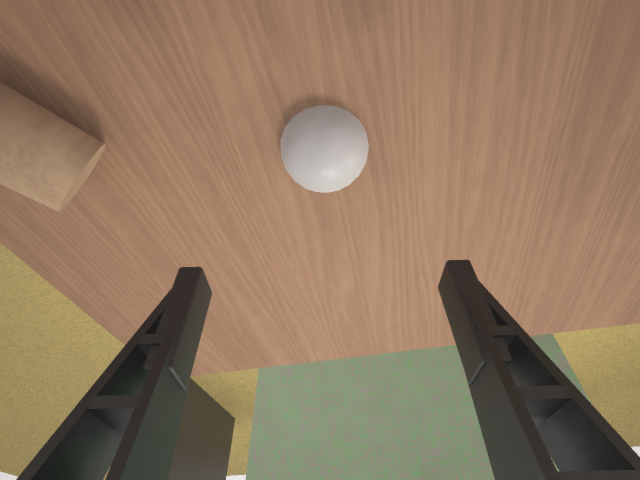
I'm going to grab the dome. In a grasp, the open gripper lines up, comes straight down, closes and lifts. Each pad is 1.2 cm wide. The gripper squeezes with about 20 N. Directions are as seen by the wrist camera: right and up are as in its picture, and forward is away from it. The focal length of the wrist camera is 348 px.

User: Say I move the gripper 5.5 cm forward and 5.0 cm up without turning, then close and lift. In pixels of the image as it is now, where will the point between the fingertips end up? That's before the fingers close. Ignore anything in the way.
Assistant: (323, 165)

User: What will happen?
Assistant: It slips out of the fingers as they lift.
